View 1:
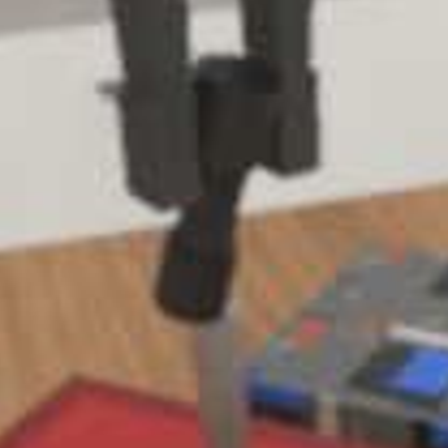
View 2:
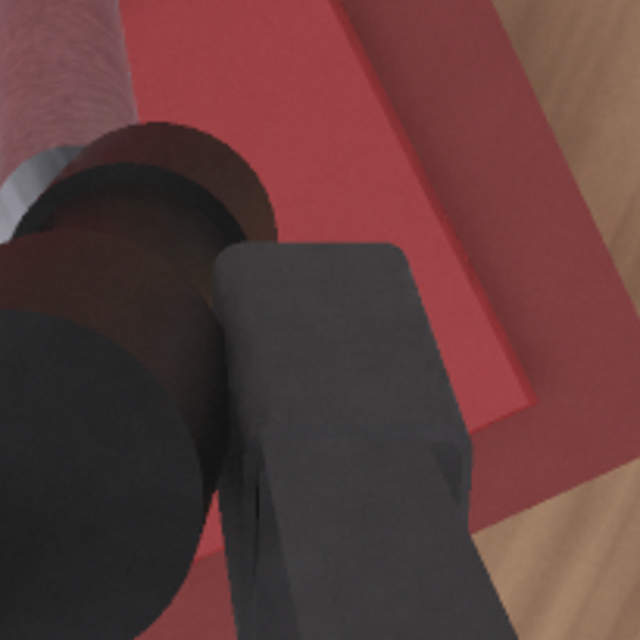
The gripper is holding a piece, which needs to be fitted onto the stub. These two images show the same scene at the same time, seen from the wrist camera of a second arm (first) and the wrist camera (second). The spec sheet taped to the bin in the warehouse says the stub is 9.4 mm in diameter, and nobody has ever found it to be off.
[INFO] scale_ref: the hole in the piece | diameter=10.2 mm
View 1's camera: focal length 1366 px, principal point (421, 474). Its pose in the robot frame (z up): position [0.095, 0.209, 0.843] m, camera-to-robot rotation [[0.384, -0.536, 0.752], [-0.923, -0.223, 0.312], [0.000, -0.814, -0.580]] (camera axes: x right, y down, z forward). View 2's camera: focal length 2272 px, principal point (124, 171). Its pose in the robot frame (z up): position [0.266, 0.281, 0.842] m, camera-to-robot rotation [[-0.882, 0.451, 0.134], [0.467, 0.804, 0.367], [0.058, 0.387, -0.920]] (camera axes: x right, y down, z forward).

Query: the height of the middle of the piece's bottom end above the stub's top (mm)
3 mm
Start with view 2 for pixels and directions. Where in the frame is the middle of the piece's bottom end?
(160, 237)
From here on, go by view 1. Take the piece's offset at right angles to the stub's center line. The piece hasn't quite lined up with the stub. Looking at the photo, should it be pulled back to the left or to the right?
It should be pulled back to the right.
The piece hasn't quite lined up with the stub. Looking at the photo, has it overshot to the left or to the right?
It has overshot to the left.
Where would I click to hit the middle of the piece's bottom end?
(189, 304)
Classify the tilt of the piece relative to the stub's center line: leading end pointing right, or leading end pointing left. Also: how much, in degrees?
Left, 15.6°
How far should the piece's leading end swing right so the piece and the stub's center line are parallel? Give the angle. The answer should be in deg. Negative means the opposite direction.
15.6
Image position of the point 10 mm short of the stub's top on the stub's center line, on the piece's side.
(208, 260)
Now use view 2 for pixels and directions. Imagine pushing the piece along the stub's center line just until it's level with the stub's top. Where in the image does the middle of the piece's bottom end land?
(156, 219)
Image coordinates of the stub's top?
(74, 219)
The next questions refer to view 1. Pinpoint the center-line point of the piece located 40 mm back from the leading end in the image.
(232, 104)
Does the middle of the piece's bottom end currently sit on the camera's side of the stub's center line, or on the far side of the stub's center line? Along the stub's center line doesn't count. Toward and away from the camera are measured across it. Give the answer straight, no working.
Camera's side
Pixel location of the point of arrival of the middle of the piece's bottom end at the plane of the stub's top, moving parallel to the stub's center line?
(190, 317)
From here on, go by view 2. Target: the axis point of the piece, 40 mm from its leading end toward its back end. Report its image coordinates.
(40, 448)
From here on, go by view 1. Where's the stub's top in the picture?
(213, 309)
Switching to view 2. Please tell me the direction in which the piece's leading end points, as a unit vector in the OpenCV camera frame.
[0.14, -0.18, 0.97]
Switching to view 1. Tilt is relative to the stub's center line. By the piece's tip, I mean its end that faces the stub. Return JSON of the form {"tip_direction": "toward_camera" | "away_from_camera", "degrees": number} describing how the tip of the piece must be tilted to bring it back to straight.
{"tip_direction": "toward_camera", "degrees": 5.2}
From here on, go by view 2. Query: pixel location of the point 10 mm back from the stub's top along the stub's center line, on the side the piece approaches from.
(80, 294)
